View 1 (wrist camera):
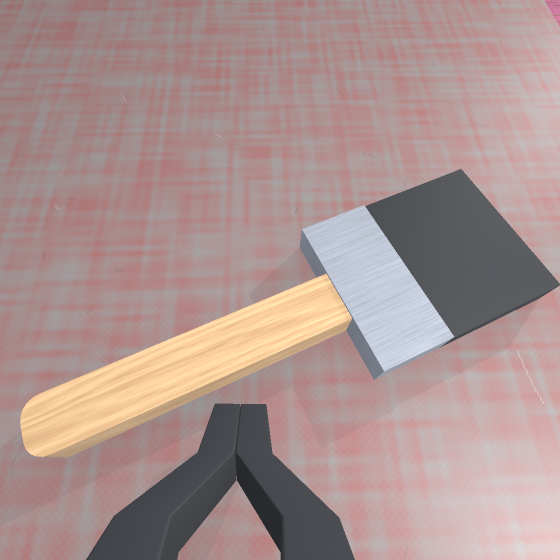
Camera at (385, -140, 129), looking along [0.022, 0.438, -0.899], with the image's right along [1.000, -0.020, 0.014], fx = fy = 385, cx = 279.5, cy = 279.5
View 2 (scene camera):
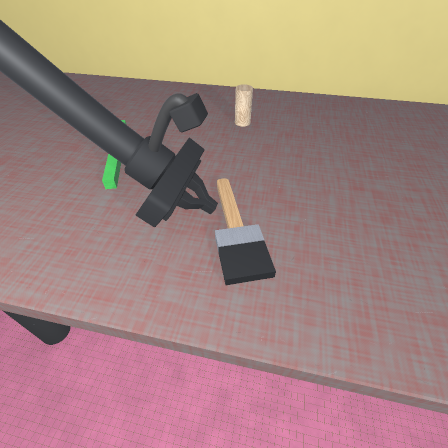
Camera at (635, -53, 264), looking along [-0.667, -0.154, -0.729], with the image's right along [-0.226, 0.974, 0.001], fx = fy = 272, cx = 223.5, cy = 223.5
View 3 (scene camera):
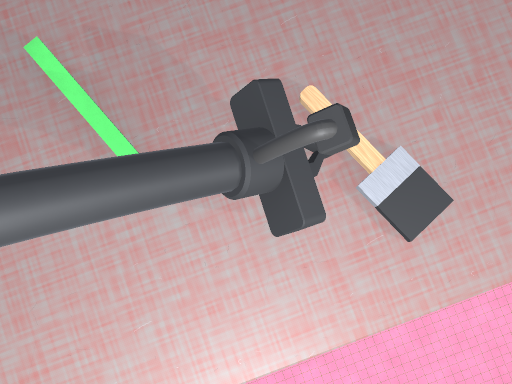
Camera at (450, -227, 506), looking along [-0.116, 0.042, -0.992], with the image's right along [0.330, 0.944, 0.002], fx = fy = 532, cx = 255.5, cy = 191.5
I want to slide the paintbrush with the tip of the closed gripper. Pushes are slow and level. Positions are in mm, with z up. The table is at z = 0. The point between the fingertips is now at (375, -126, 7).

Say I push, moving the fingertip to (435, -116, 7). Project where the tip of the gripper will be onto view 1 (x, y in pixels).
(431, 379)

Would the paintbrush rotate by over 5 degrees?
No
